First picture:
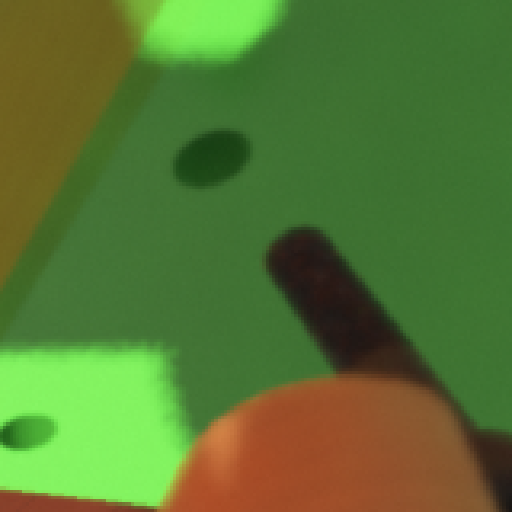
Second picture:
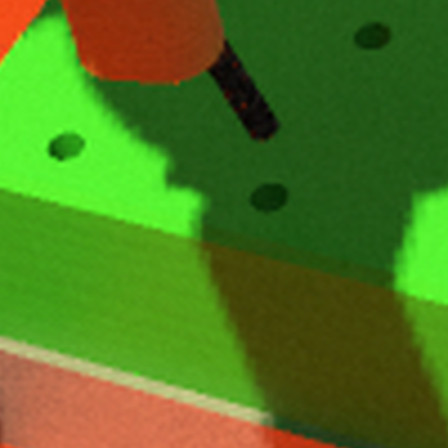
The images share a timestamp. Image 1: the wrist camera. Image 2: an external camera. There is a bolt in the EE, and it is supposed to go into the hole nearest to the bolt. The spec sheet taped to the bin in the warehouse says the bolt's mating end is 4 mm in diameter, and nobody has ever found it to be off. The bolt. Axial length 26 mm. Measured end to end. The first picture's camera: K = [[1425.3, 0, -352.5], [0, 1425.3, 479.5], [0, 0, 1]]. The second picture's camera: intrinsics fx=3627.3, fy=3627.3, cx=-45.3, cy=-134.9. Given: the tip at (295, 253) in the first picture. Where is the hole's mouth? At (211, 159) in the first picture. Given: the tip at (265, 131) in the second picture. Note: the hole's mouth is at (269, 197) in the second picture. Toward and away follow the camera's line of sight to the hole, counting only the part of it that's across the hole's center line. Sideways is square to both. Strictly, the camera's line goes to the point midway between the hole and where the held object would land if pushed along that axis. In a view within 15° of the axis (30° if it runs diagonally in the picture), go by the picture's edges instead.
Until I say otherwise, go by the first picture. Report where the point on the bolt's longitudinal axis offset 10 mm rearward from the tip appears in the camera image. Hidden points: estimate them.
(361, 342)
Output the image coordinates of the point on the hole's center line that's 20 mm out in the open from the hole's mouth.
(299, 402)
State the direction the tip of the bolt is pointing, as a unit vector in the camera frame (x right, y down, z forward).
[-0.01, -0.62, 0.79]
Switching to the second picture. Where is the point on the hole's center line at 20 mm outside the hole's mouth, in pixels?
(236, 79)
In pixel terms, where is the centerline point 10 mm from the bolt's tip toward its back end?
(228, 72)
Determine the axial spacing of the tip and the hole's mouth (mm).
8 mm
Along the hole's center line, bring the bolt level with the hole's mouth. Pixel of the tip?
(278, 178)
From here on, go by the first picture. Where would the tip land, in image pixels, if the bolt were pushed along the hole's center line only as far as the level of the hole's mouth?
(260, 162)
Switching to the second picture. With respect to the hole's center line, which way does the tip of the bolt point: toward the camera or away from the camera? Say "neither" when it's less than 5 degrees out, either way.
toward
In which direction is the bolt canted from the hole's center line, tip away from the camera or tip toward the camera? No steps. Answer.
toward
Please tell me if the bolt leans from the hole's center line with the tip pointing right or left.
right
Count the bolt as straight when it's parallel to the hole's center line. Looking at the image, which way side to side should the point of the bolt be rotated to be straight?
Left
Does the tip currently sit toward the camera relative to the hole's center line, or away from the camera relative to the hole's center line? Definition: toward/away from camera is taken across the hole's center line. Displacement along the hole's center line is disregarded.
away
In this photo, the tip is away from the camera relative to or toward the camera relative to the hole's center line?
away
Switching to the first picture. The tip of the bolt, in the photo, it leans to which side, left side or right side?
left
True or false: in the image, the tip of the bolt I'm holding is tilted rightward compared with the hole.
False
